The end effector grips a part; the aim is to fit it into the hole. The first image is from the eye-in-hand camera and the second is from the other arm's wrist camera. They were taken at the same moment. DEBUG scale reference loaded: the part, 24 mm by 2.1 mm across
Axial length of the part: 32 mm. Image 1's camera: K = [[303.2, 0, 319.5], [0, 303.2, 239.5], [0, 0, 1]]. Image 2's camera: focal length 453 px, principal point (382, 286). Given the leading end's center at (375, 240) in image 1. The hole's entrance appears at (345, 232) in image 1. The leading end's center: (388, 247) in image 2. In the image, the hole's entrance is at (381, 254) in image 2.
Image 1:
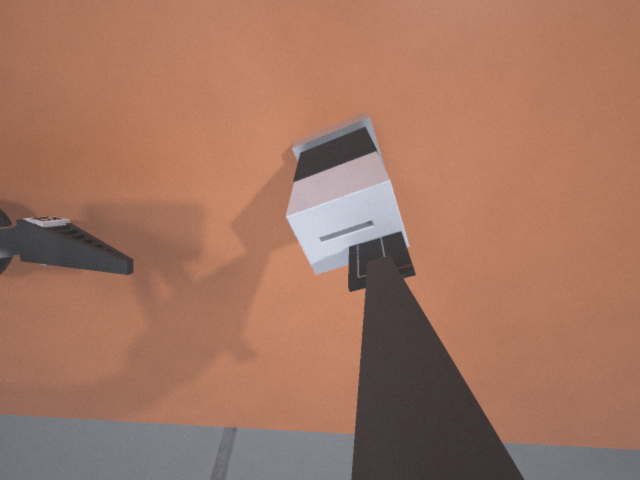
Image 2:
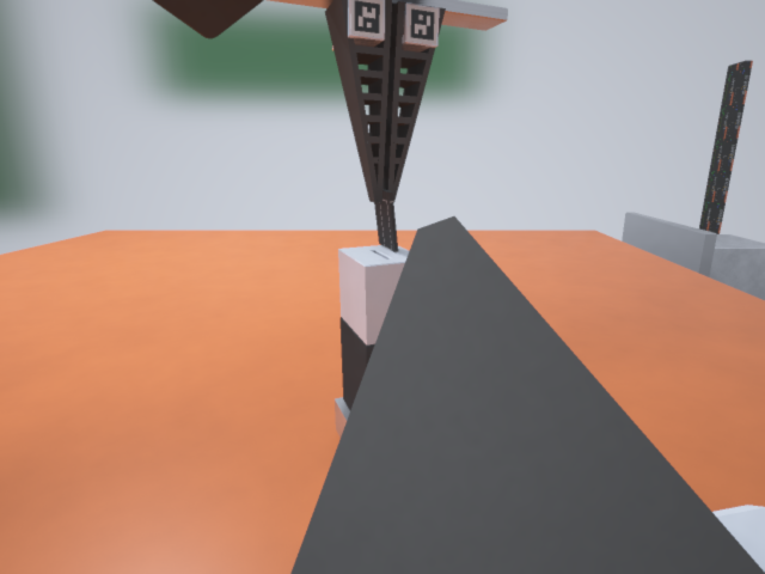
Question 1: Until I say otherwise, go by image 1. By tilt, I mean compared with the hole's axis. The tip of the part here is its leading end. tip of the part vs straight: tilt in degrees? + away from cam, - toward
+6°
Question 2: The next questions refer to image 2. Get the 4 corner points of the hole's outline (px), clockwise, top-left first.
(371, 250), (375, 249), (392, 258), (387, 258)
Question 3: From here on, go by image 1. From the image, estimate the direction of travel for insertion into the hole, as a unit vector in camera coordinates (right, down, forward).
[0.02, -0.53, 0.85]
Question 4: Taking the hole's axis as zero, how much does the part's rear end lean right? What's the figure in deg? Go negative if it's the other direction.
-3
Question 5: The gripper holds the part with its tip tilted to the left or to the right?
The tip is tilted to the right.
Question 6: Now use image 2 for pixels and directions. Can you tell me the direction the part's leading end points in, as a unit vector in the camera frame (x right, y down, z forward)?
[0.11, 0.93, 0.34]
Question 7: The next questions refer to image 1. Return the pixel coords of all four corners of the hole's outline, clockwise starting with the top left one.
(319, 238), (371, 221), (373, 225), (321, 242)
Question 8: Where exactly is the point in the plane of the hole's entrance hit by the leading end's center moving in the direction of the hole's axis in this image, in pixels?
(375, 239)
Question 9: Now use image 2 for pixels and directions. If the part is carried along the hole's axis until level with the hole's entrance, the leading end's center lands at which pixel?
(388, 249)
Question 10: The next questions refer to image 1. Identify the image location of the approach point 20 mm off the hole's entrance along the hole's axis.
(348, 259)
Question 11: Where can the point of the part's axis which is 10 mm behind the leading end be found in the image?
(376, 251)
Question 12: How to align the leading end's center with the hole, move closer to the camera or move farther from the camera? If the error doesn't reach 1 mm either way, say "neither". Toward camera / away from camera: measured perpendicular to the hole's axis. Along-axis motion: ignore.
Closer
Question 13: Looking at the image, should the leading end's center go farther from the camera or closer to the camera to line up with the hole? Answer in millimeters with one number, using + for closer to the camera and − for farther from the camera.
6.5
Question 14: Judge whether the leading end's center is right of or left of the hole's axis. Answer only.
Right
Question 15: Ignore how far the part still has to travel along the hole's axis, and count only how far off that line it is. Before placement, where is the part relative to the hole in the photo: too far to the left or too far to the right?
It's too far to the right.
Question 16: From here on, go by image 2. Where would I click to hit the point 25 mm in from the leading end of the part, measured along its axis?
(383, 202)
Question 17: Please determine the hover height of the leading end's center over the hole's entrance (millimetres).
0.7 mm
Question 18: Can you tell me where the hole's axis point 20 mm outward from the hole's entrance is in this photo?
(380, 215)
